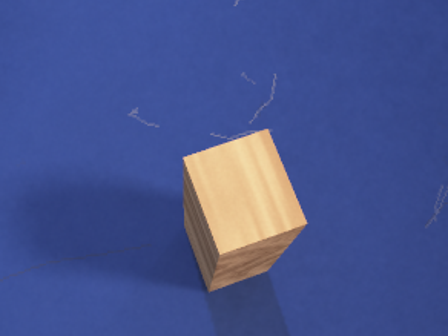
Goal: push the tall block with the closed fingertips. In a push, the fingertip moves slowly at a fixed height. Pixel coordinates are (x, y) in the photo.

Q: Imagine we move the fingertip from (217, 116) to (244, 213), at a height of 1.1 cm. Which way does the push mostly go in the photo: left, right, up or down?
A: down

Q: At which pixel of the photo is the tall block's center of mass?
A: (233, 224)

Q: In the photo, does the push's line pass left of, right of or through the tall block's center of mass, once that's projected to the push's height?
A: Right of it

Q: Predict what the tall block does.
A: It slides, and turns clockwise by about 25° (seen from above).
